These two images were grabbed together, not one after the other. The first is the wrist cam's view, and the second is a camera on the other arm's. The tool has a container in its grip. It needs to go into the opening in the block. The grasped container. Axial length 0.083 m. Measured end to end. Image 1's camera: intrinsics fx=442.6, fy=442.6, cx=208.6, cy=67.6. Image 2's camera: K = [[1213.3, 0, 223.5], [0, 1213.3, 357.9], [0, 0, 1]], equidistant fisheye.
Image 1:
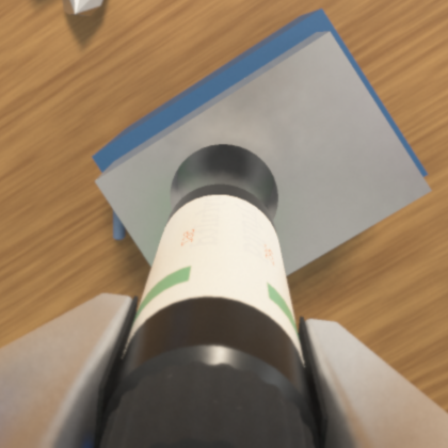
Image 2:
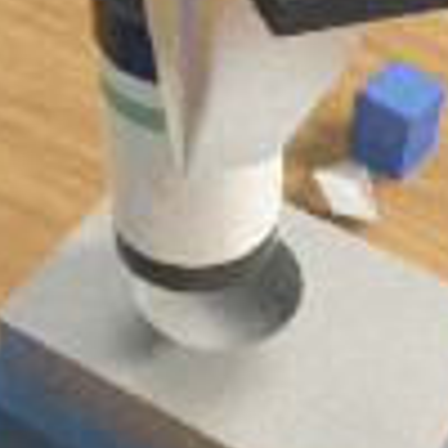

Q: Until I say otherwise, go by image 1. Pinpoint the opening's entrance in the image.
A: (223, 197)
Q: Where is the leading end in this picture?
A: (220, 234)
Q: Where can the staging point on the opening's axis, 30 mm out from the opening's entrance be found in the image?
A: (220, 236)
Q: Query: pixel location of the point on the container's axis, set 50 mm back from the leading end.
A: (213, 357)
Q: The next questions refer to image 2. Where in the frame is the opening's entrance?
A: (218, 281)
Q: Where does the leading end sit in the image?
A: (195, 235)
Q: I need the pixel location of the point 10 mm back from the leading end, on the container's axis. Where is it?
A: (194, 202)
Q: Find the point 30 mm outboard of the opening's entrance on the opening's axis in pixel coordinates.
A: (223, 185)
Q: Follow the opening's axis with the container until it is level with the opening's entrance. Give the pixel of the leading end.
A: (194, 287)
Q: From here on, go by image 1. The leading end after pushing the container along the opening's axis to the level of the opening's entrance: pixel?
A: (222, 213)
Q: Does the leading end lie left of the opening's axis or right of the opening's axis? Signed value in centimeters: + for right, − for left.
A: -0.01
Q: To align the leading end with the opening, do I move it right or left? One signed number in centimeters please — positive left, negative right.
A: -0.01
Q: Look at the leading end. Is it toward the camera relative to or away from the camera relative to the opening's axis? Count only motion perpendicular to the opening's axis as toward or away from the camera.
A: away
